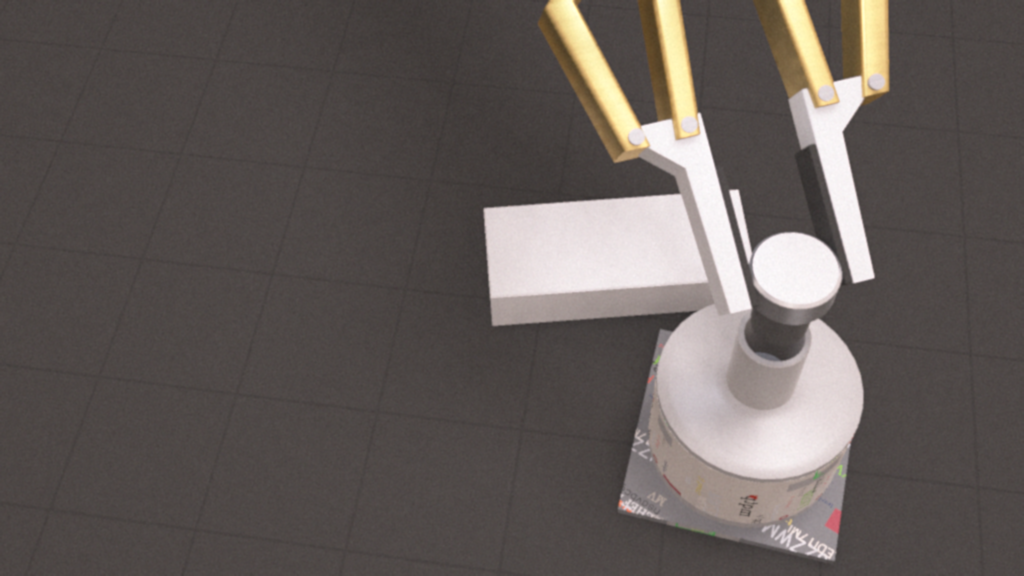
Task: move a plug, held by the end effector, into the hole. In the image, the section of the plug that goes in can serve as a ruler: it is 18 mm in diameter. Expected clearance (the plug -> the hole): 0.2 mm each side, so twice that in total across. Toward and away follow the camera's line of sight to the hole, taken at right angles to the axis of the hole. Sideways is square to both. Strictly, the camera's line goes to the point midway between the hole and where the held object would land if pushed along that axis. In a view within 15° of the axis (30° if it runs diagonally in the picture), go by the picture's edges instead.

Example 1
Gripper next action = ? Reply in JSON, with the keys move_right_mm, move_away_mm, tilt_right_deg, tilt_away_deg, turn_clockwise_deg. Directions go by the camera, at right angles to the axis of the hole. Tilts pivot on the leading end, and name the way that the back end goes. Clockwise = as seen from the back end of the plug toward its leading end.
{"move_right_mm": 0.0, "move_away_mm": 0.0, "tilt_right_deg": 0, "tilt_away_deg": 0, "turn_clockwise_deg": 0}
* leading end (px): (779, 320)
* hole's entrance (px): (774, 334)
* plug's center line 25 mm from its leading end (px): (793, 274)
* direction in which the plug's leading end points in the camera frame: [0.03, 0.54, 0.84]
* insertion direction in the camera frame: [0.03, 0.54, 0.84]
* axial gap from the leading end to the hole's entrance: 8.6 mm
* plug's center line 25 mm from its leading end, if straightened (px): (793, 274)
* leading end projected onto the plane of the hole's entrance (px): (774, 334)
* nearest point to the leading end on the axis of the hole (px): (779, 320)
